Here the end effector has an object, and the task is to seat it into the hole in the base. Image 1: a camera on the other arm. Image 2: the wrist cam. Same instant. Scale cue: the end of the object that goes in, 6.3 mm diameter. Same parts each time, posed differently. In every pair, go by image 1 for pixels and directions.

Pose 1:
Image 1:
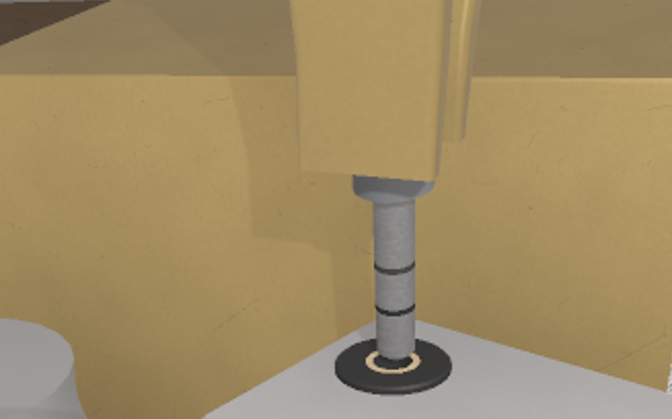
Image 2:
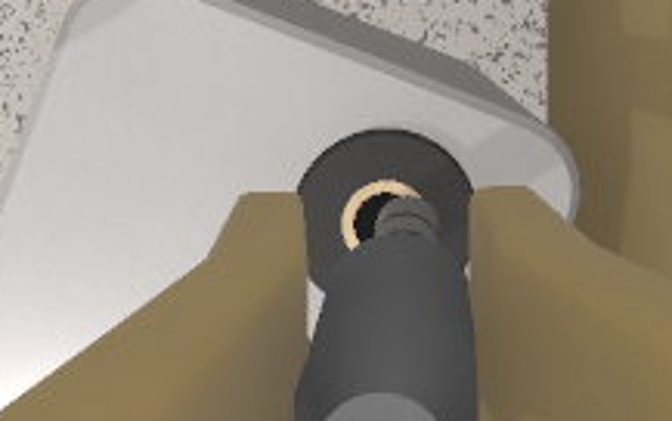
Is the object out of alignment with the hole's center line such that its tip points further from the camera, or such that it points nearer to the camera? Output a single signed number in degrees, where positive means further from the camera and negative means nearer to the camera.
+6

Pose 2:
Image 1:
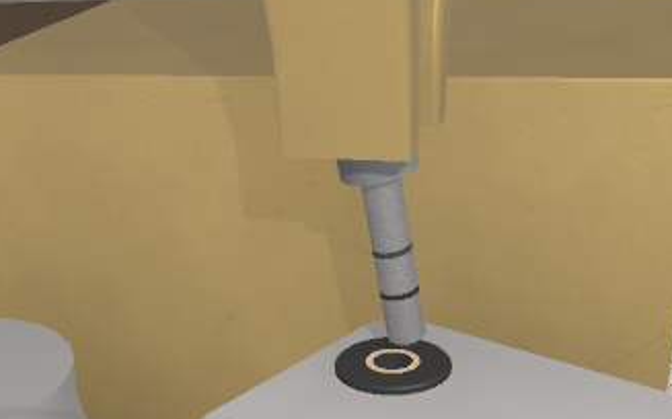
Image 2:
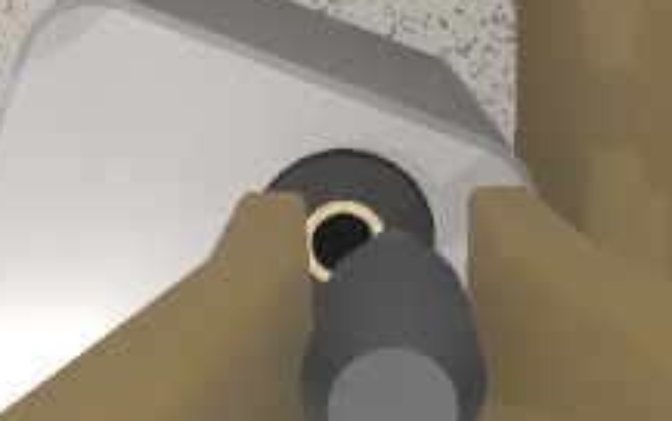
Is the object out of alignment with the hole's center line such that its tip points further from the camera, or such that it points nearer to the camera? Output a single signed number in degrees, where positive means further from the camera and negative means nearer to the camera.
+3

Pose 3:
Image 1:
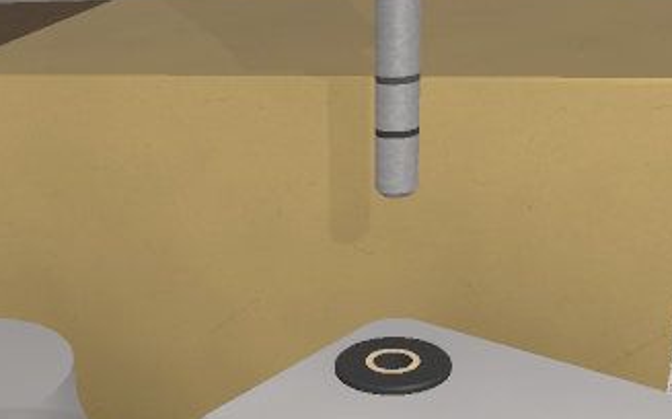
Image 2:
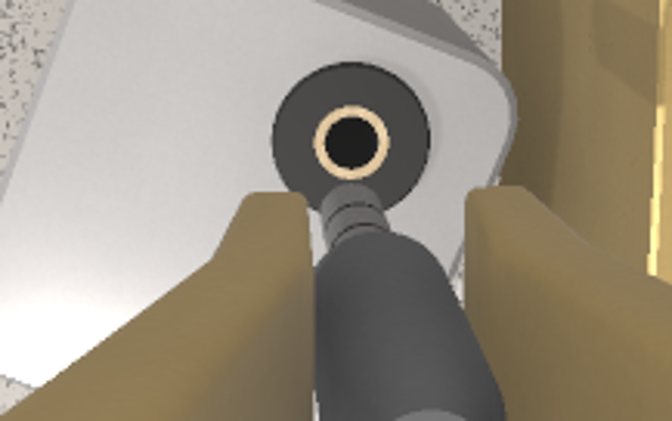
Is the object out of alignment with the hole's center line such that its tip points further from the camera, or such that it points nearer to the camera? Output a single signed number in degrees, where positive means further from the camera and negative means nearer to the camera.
-1

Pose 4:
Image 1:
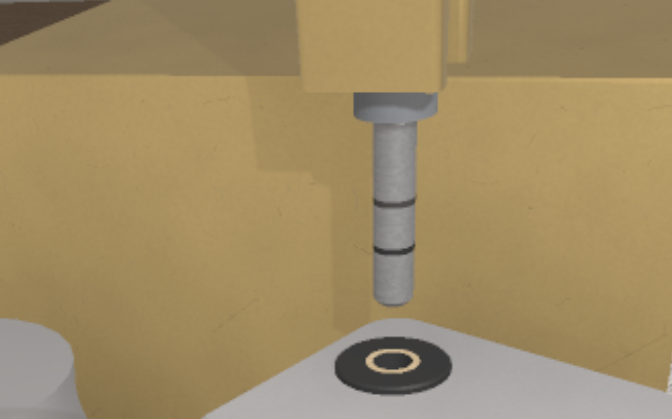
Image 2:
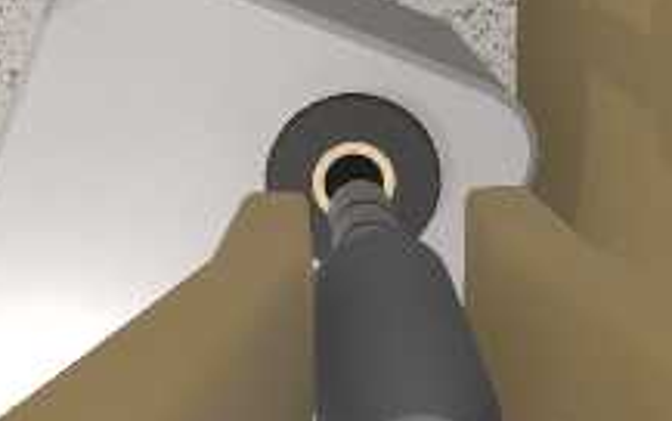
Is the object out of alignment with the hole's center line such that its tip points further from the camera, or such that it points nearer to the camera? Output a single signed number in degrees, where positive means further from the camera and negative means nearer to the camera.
0

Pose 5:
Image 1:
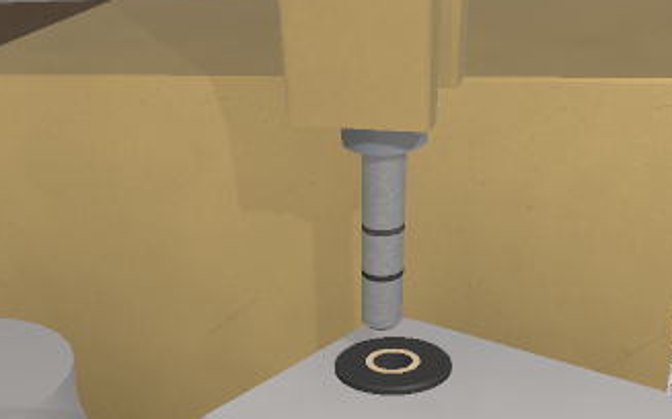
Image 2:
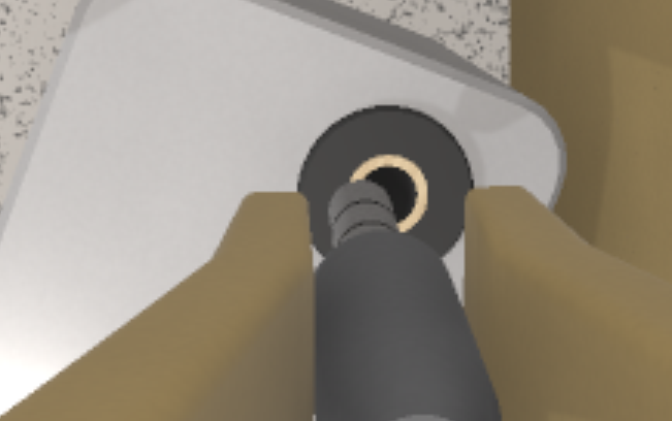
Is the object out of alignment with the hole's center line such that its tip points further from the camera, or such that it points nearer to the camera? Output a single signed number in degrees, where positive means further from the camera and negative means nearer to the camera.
+5

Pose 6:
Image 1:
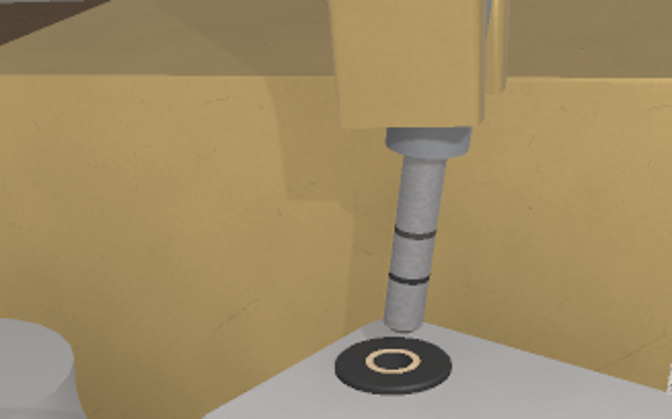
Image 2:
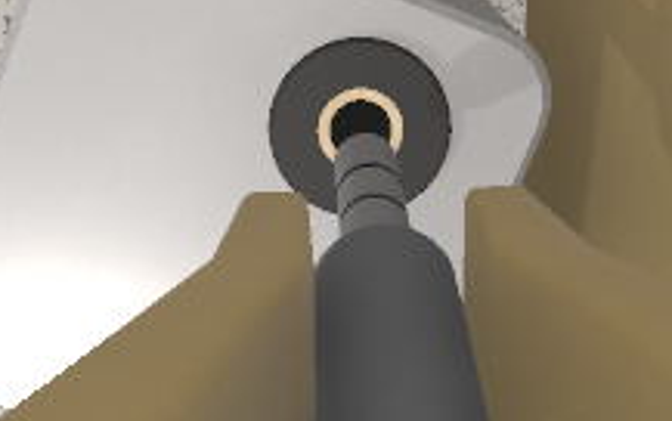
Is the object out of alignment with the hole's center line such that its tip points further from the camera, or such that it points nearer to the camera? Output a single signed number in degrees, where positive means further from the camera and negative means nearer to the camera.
+2
